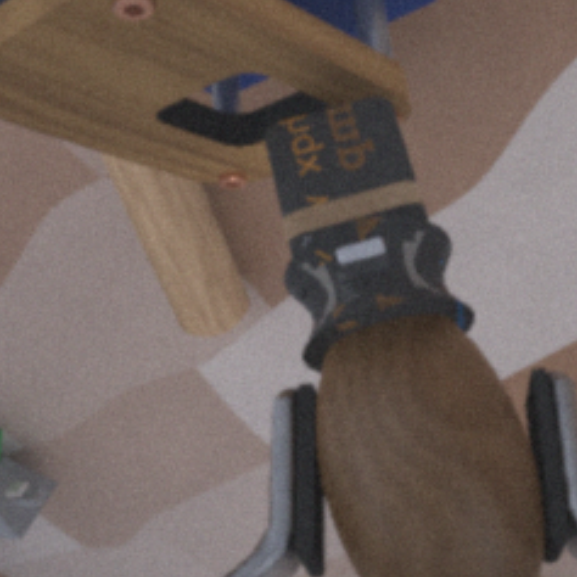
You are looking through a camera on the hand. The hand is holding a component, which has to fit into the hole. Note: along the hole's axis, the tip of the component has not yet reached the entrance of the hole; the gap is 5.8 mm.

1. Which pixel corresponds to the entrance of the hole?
[243, 113]
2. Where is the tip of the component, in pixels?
[333, 137]
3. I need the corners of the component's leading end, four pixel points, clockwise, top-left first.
[263, 126], [386, 92], [396, 146], [286, 177]
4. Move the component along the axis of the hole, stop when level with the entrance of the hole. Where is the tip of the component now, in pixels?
[328, 99]
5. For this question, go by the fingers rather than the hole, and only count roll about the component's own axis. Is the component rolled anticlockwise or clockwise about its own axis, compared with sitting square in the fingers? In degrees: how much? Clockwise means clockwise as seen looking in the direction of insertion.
2° anticlockwise
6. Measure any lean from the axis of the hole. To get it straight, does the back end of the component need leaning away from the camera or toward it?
Away from the camera
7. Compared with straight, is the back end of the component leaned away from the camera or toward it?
Toward the camera
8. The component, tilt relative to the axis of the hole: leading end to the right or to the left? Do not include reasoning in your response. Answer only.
Left
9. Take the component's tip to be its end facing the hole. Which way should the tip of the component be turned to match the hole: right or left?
Right
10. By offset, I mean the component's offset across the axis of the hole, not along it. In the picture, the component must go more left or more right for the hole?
More left
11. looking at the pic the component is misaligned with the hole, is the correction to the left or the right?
to the left
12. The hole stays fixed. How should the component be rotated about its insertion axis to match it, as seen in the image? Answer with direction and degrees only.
counterclockwise 31 degrees
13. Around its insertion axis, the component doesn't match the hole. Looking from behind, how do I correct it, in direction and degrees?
Counter-clockwise by 31°
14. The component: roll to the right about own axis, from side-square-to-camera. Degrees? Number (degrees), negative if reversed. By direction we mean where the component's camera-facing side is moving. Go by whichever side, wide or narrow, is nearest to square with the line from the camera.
-1
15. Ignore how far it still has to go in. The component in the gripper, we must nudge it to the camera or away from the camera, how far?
Away from the camera, 2.0 mm.
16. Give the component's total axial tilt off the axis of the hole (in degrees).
9
